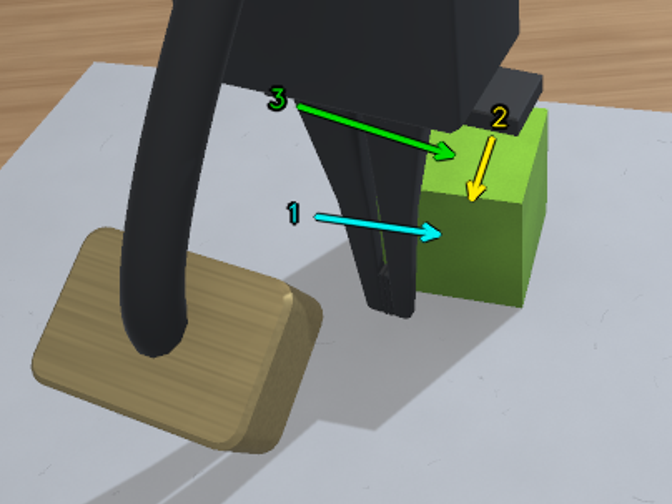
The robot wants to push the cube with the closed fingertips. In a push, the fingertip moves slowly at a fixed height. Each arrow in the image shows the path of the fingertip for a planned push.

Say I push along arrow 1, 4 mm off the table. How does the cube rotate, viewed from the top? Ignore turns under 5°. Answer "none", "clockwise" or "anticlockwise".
none
